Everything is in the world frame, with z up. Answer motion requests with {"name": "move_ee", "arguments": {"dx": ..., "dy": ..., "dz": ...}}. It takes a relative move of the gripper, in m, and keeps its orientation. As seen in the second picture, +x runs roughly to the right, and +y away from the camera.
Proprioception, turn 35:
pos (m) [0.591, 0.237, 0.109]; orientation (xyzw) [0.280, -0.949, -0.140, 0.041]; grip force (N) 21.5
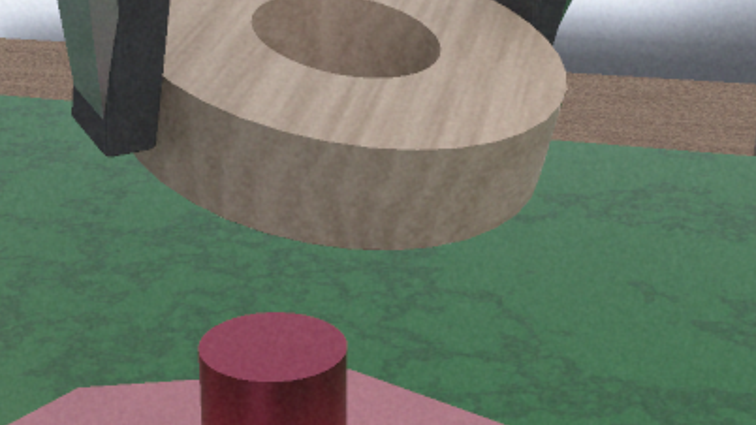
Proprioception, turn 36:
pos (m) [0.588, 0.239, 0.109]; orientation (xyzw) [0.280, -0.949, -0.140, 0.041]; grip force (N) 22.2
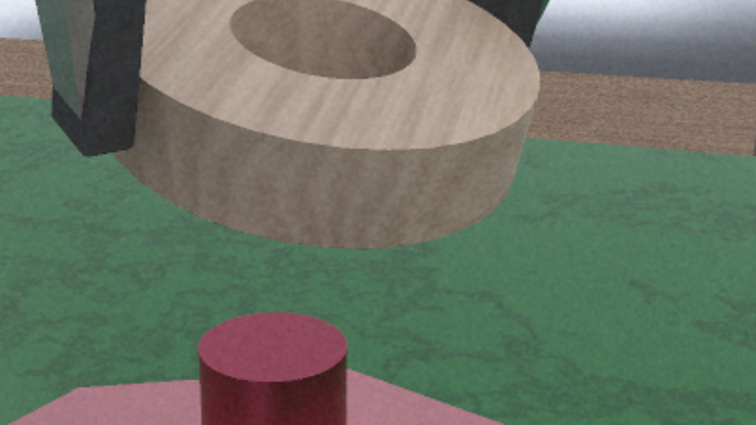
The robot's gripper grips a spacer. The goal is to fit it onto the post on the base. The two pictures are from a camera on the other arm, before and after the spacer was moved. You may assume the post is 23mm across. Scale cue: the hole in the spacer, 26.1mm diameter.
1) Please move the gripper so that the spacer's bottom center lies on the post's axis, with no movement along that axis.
{"name": "move_ee", "arguments": {"dx": -0.006, "dy": 0.000, "dz": 0.000}}
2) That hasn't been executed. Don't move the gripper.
{"name": "move_ee", "arguments": {"dx": 0.000, "dy": 0.000, "dz": 0.000}}
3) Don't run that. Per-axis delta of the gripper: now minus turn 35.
[-0.003, 0.002, 0.000]
